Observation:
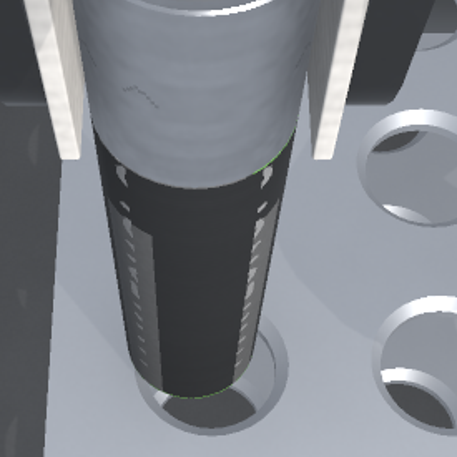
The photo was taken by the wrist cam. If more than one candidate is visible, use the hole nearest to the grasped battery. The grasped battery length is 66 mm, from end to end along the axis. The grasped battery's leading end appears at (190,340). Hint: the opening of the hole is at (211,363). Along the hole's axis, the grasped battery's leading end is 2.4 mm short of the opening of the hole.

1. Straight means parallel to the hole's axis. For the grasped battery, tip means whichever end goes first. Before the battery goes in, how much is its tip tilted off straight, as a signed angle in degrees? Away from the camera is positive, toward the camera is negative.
+2°

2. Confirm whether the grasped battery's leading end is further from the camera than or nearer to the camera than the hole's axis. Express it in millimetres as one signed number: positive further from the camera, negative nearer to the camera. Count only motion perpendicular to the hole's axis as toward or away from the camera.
2.5

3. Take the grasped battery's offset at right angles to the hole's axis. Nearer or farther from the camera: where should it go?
nearer
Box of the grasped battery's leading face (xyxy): [127, 284, 253, 398]
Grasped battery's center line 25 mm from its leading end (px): (192,242)
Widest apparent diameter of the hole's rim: 131 px
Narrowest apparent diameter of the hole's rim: 118 px
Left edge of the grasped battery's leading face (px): (127,338)
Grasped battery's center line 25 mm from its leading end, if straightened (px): (190,237)
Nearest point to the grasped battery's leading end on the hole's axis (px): (211,356)
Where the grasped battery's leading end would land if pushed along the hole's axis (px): (191,347)
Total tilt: 2°
